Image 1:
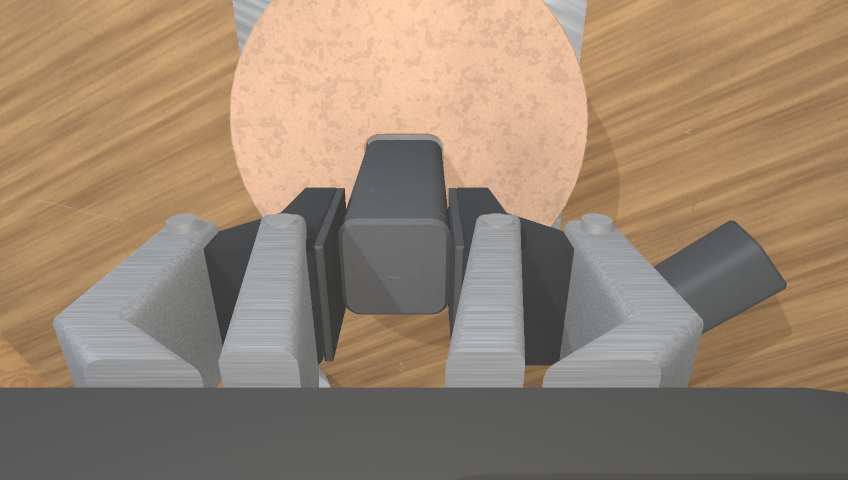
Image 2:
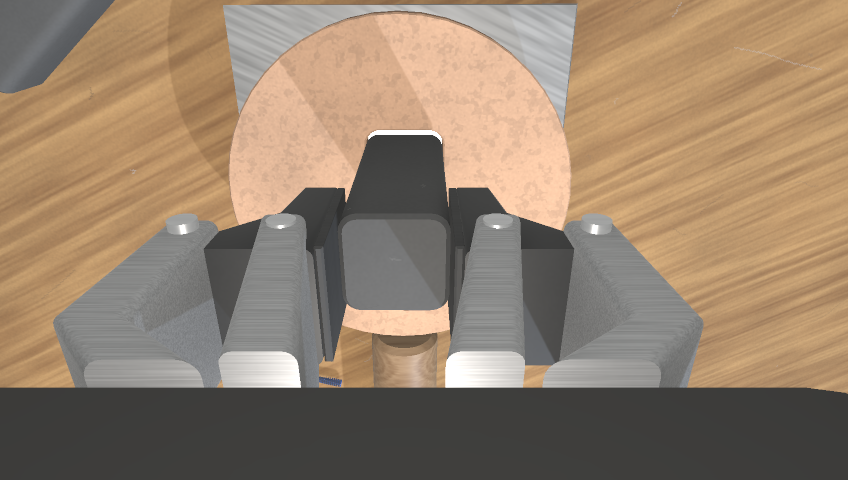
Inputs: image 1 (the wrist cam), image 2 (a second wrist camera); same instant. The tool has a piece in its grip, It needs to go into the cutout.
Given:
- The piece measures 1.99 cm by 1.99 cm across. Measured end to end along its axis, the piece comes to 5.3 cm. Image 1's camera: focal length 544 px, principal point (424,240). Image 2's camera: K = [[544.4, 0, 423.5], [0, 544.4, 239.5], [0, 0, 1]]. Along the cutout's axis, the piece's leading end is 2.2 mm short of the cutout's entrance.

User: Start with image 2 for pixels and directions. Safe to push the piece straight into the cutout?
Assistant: Yes. It's lined up and straight, so push it straight in.
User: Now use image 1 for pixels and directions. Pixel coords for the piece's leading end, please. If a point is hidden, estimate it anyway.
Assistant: (404,175)
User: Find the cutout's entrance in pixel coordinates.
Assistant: (404,172)
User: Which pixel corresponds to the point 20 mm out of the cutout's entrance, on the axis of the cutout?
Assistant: (401,199)
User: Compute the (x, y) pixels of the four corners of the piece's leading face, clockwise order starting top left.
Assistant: (368,142), (438,142), (437,206), (371,206)
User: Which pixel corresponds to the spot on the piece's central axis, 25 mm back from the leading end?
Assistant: (400,210)
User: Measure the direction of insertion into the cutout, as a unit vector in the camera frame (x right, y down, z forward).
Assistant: [0.00, -0.43, 0.90]
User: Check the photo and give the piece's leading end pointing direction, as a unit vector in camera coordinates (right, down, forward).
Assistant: [0.00, -0.43, 0.90]
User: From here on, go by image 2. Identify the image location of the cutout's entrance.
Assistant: (404,167)
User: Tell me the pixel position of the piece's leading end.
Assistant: (404,170)
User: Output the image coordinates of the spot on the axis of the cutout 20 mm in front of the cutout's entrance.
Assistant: (402,194)
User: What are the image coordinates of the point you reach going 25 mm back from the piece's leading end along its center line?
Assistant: (400,206)
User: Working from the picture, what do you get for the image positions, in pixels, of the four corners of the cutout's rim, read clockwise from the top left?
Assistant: (365,130), (443,130), (442,202), (368,202)
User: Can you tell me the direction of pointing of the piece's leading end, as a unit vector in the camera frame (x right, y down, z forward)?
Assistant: [0.00, -0.44, 0.90]
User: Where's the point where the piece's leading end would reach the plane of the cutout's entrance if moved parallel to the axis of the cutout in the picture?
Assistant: (404,167)
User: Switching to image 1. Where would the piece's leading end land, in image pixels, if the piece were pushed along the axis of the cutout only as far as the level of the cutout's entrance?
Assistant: (404,172)
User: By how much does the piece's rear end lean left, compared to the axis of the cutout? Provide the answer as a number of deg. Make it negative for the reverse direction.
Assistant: 0
